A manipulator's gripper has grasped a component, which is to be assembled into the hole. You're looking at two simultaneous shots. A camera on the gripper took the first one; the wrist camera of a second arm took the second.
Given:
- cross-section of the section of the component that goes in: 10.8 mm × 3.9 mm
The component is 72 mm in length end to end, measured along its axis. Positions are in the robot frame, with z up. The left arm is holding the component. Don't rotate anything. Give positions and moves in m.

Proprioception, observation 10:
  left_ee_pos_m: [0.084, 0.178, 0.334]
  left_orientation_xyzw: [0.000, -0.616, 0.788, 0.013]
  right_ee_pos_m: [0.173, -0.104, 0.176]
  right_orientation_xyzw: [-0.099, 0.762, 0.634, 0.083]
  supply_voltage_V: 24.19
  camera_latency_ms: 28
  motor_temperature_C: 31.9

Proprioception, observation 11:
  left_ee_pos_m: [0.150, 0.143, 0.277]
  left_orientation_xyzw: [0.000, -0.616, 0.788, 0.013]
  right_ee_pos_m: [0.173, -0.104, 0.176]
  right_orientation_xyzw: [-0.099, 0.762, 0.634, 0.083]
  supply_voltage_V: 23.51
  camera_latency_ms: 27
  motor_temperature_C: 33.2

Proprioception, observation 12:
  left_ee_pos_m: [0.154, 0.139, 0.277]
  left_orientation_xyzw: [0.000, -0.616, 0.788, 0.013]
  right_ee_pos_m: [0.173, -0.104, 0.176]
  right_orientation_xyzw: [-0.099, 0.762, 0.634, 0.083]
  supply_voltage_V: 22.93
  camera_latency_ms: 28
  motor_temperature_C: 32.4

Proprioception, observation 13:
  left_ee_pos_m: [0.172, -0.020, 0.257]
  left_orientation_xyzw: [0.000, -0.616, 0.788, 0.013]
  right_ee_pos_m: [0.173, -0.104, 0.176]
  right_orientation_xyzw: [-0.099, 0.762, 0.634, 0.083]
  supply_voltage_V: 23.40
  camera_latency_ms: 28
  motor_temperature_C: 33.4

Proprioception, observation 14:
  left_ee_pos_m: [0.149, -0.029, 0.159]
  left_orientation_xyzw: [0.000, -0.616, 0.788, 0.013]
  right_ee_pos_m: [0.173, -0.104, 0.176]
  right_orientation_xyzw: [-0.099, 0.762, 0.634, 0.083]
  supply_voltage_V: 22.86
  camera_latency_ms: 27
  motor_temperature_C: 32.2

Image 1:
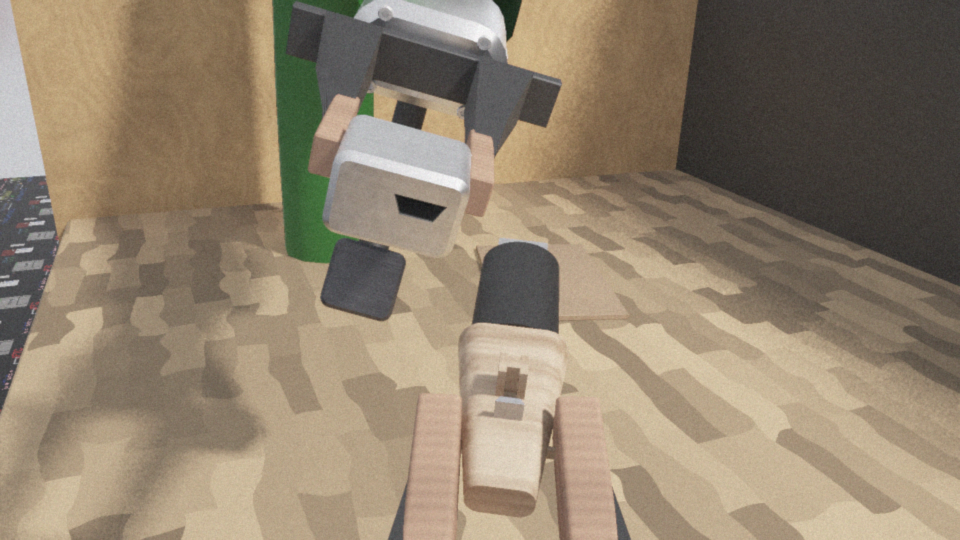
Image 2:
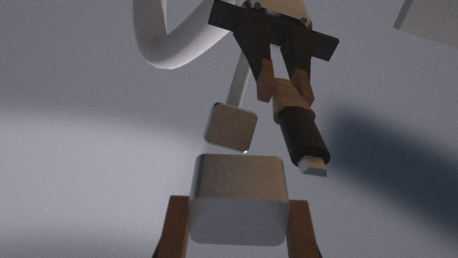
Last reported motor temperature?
32.2 C
